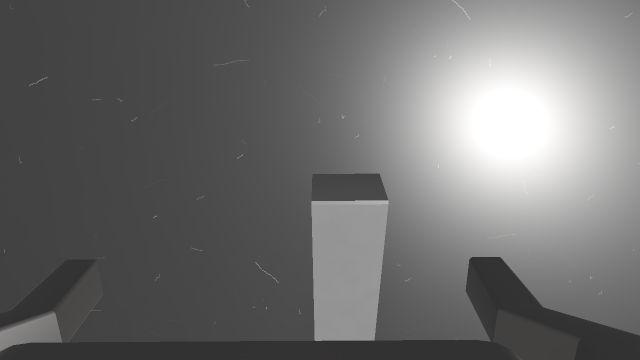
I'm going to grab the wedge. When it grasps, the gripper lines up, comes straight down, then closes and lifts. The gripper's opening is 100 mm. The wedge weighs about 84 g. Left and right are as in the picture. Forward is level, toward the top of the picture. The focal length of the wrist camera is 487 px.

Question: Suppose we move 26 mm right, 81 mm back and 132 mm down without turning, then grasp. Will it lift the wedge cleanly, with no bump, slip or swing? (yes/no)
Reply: yes
